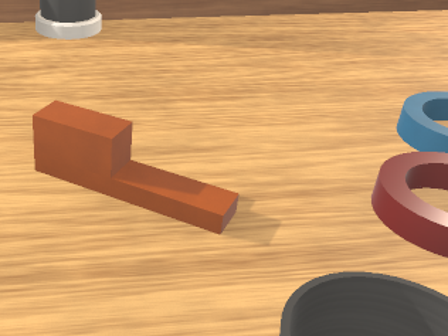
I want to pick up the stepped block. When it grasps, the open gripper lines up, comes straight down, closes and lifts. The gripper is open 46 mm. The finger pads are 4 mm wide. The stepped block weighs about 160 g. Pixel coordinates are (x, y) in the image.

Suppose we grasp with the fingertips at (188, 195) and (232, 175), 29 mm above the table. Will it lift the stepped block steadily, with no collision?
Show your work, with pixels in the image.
Way in: clear.
Between the pads: nothing. They close 11 mm short of it.
Answer: No.
